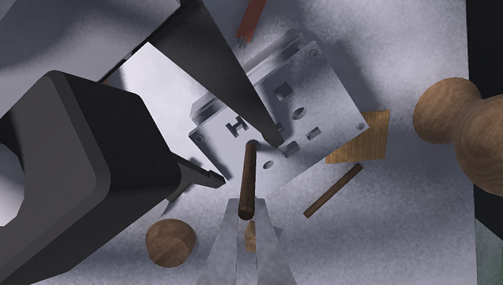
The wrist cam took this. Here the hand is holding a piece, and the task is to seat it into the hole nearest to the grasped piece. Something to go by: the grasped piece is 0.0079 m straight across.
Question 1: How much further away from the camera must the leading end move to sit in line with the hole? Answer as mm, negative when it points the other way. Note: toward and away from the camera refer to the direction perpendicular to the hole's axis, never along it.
0.8
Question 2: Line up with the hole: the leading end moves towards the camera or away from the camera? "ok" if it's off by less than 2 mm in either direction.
ok
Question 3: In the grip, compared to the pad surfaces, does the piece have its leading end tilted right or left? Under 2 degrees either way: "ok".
Right
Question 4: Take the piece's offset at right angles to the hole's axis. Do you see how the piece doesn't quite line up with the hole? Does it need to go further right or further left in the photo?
It needs to go further right.
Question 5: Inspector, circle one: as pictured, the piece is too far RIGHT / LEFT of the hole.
Left
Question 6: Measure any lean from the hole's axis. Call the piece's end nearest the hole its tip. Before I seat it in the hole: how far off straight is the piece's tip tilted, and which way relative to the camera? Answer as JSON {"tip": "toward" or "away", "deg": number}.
{"tip": "away", "deg": 2.1}
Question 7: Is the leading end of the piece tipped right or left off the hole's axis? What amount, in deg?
Right, 7.1 degrees
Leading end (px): [251, 148]
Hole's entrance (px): [253, 146]
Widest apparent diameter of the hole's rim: 14 px
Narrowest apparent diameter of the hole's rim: 12 px
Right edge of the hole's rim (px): [259, 144]
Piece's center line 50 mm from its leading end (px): [248, 183]
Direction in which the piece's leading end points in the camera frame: [0.04, -0.37, 0.93]
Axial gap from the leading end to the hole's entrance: 4.1 mm
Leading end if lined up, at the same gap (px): [253, 148]
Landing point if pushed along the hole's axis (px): [250, 146]
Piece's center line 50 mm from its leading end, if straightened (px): [259, 184]
